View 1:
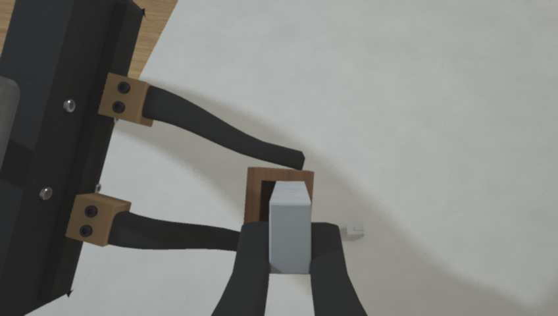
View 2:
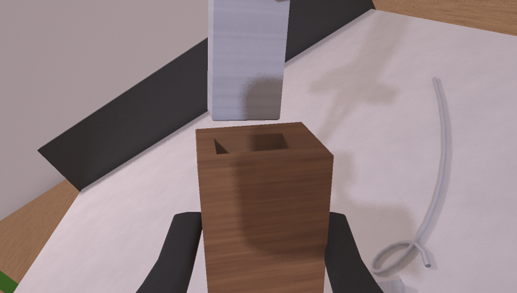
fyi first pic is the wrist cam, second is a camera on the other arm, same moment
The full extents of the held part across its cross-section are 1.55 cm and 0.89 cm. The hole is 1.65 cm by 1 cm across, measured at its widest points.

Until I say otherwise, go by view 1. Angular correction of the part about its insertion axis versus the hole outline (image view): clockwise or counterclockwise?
clockwise
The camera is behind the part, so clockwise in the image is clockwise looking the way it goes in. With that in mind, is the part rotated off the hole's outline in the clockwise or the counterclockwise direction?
It's rotated off in the counterclockwise direction.
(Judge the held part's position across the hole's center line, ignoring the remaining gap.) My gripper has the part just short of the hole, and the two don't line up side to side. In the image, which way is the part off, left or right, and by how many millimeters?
Right, 5.3 mm
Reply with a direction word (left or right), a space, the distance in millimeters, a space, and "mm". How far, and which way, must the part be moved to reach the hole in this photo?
left 5.3 mm
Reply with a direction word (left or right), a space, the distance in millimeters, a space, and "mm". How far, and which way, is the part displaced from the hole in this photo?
right 5.3 mm
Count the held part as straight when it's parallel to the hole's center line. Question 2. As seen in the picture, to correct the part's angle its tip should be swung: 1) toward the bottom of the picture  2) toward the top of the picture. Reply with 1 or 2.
1
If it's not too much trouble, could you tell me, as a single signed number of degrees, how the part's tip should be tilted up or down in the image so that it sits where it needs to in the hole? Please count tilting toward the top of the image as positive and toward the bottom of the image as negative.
-4.1°
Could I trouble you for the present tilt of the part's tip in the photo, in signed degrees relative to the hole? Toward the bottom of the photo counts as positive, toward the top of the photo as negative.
-4.1°
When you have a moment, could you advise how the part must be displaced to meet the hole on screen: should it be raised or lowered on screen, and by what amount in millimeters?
Lowered, 0.8 mm
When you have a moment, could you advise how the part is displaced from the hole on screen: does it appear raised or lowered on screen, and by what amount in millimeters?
Raised, 0.8 mm
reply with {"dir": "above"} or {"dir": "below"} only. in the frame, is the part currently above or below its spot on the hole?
{"dir": "above"}
